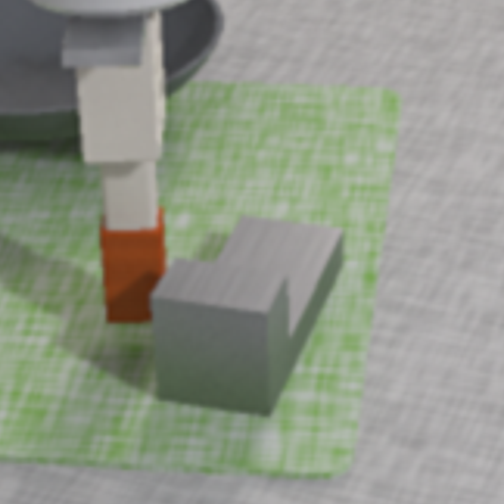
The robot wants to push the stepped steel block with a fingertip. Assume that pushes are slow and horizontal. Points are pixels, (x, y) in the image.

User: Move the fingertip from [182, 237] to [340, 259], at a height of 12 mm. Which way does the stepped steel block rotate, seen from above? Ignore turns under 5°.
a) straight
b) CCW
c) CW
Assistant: c
